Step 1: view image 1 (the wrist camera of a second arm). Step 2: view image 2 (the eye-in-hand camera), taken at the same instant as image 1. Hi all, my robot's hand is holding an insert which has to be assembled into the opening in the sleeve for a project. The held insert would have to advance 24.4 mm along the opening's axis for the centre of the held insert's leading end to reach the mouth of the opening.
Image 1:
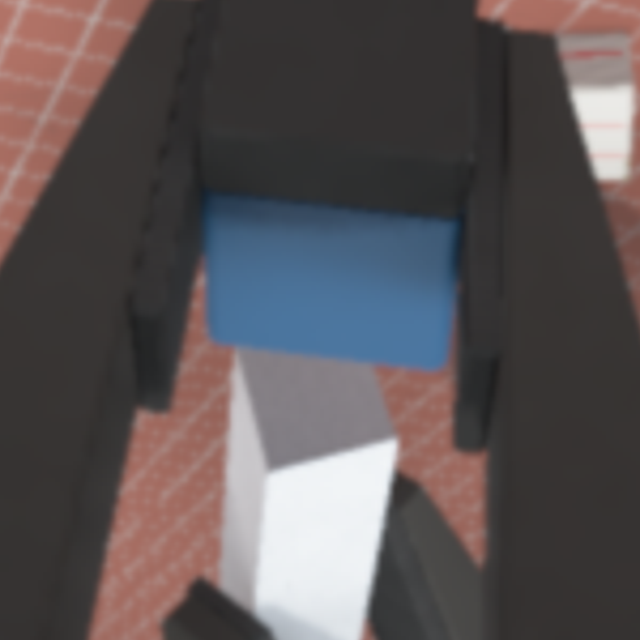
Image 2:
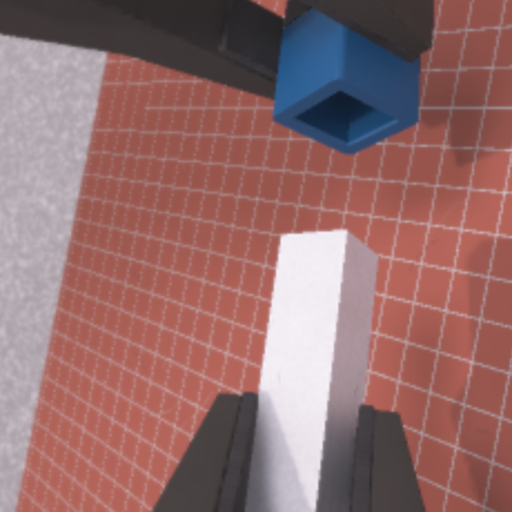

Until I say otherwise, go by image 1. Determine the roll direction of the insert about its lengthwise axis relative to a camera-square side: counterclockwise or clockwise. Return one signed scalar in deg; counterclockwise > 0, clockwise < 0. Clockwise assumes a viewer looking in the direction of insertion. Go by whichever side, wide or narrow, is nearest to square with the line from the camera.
-23
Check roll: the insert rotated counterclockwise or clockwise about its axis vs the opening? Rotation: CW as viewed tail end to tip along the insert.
clockwise
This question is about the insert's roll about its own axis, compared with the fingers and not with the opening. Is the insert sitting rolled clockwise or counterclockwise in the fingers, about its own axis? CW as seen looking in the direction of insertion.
counterclockwise
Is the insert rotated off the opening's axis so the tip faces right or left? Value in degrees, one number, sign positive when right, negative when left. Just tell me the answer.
3
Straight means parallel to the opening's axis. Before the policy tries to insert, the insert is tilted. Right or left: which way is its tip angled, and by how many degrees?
Right, 3 degrees
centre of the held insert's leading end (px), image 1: (314, 391)
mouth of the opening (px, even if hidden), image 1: (337, 247)
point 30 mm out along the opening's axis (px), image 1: (329, 428)
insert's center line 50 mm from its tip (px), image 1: (285, 624)
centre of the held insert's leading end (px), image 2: (330, 245)
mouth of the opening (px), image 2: (344, 120)
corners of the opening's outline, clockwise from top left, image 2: (293, 119), (340, 92), (396, 121), (347, 145)
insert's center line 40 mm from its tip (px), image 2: (301, 483)
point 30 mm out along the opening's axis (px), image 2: (332, 272)
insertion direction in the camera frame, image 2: [0.10, -0.92, 0.38]
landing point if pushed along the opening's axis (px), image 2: (340, 124)
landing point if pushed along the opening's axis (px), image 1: (319, 241)
